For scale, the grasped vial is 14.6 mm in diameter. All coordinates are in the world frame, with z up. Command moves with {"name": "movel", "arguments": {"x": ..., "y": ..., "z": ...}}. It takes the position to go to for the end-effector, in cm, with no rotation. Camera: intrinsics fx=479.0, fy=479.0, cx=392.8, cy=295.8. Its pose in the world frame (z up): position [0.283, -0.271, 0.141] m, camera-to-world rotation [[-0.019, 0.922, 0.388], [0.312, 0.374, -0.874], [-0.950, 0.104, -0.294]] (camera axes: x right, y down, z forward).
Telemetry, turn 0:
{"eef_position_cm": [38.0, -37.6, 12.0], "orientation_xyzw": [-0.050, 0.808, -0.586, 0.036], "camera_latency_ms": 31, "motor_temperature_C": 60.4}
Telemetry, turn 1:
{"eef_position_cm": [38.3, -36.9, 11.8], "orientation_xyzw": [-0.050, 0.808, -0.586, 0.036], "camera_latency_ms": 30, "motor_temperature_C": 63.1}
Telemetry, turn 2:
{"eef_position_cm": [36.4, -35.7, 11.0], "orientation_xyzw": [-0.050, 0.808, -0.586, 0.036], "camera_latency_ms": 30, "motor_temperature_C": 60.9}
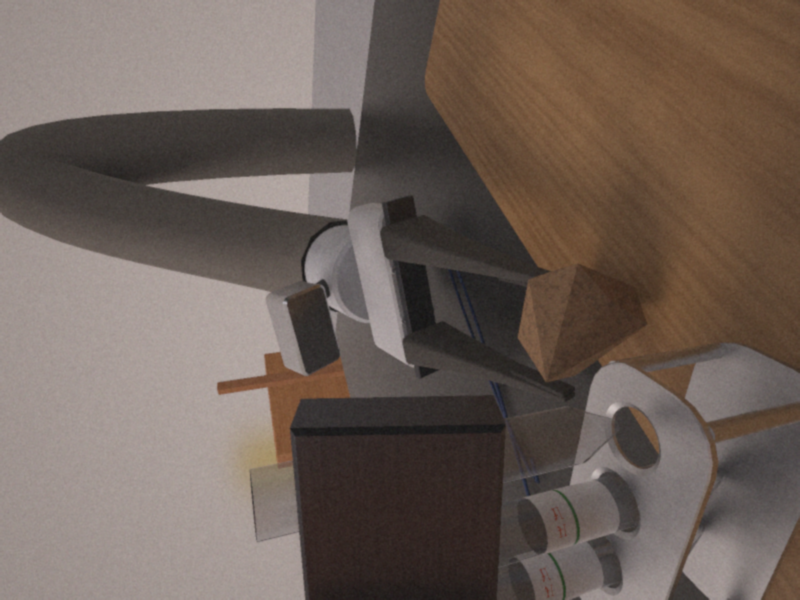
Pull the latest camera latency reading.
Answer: 30 ms

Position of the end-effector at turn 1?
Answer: [38.3, -36.9, 11.8]

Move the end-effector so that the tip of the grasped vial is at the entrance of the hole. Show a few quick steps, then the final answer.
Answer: Now at [36.4, -35.7, 11.0]
Move by [0.6, 0.0, -0.7]
x: 36.4 + 0.6 = 37.0
y: -35.7 + 0.0 = -35.7
z: 11.0 - 0.7 = 10.3
Answer: {"name": "movel", "arguments": {"x": 37.0, "y": -35.7, "z": 10.3}}
